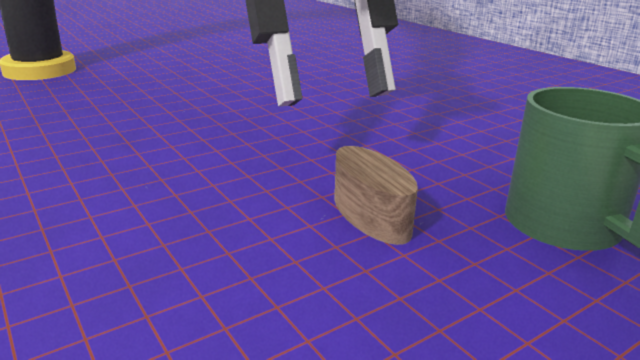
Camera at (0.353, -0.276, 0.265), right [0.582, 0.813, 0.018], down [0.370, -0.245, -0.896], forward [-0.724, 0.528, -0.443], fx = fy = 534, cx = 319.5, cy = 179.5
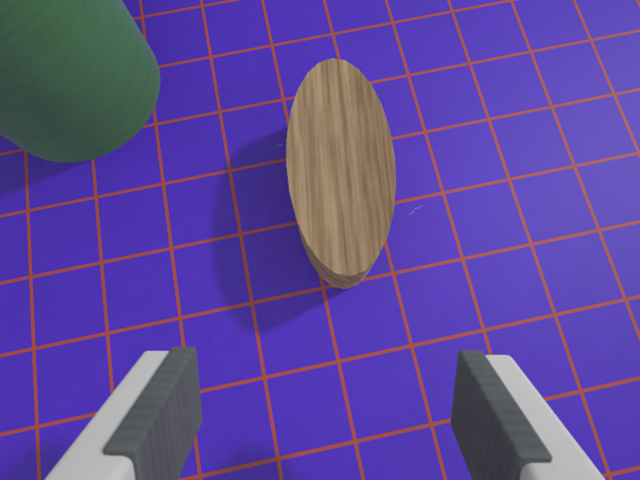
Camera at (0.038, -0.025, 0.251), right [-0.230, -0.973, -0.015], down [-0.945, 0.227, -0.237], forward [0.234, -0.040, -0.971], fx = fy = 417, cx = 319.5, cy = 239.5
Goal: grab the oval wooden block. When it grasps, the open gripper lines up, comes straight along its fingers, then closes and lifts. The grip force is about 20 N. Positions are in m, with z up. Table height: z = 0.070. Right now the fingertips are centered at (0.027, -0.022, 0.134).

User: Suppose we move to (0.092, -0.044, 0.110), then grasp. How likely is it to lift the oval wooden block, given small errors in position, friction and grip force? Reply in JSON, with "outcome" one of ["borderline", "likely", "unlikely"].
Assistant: {"outcome": "borderline"}
